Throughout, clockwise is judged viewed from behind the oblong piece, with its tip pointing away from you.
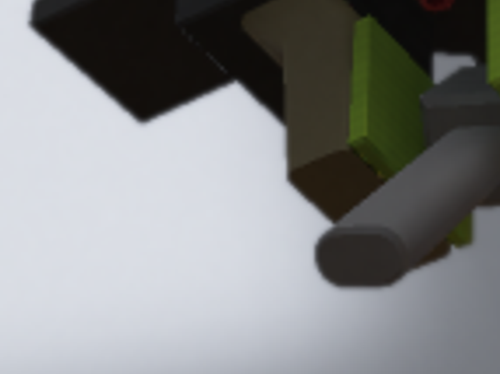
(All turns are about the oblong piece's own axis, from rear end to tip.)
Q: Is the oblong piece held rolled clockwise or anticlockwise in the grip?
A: Anticlockwise
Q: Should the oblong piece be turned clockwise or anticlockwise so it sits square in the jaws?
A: Clockwise
